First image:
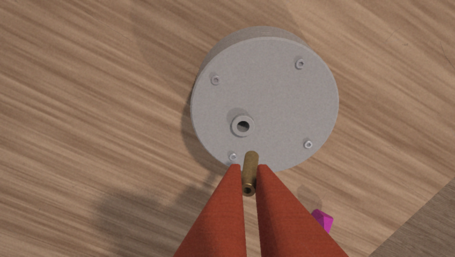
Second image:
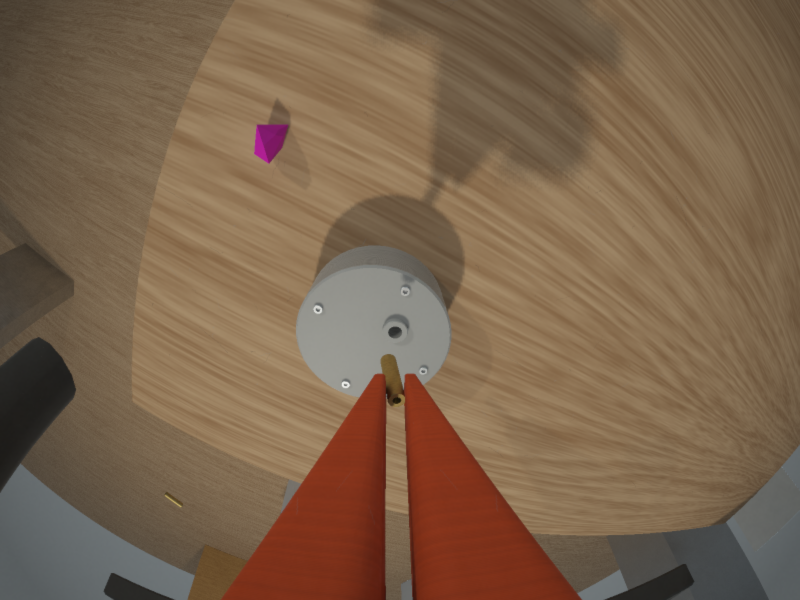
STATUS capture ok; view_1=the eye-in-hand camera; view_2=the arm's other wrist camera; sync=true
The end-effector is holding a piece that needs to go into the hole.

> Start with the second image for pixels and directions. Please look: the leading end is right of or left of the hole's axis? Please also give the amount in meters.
left, 0.0030 m
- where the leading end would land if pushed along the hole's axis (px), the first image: [248, 130]
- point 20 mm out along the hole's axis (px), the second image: [395, 356]
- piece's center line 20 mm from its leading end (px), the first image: [248, 183]
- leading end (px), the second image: [388, 360]

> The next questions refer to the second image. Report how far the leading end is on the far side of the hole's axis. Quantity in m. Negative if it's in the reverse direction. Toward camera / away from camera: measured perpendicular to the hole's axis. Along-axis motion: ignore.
-0.0021

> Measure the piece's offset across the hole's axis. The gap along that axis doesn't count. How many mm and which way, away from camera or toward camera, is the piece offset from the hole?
2.1 mm toward the camera.
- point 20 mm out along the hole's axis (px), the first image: [244, 146]
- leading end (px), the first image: [251, 156]
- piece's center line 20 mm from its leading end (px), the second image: [395, 392]
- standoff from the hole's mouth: 0.0256 m

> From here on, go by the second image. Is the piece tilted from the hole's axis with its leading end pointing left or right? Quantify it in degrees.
left, 8°

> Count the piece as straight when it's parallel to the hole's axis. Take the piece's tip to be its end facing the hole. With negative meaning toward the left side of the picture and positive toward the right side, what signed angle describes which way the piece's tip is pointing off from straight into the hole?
-8°
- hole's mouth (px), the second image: [395, 332]
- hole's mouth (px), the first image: [243, 126]
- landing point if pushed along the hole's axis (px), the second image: [388, 328]

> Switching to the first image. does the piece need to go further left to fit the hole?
yes

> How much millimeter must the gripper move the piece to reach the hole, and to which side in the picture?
2.6 mm to the left
